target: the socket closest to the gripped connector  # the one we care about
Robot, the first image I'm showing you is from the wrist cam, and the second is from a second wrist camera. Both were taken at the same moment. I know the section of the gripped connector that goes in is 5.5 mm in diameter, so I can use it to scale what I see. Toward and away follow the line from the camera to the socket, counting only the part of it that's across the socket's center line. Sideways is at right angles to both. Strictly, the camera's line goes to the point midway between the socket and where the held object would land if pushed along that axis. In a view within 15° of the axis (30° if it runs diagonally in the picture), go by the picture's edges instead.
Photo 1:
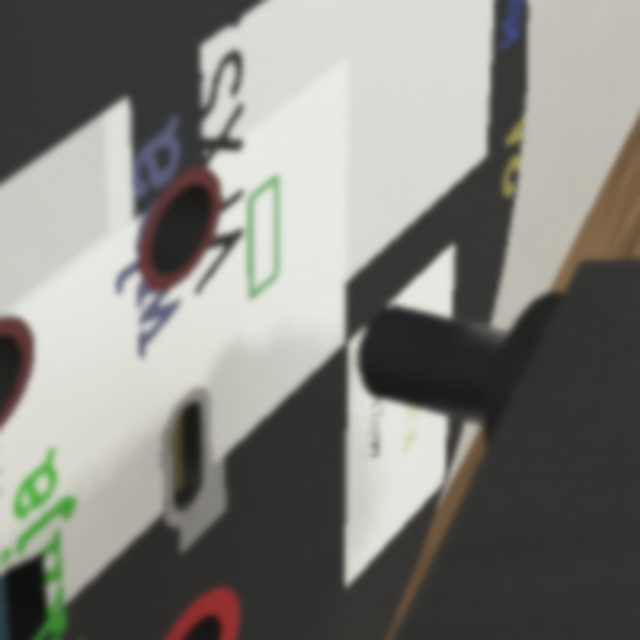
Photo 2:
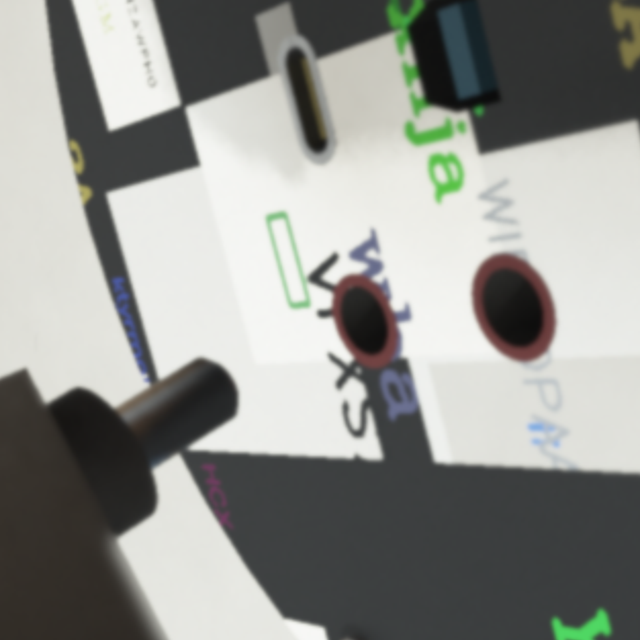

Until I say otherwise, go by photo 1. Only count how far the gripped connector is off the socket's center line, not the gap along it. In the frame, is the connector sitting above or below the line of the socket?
Below

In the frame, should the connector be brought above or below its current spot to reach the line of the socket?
Above

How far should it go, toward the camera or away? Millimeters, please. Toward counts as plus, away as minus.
-2.3 mm

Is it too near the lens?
Yes

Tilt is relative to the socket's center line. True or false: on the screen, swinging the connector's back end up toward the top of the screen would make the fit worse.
True

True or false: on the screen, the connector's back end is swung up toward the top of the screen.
True

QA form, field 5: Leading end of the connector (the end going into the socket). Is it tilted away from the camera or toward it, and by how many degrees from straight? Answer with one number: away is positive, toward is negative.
7°
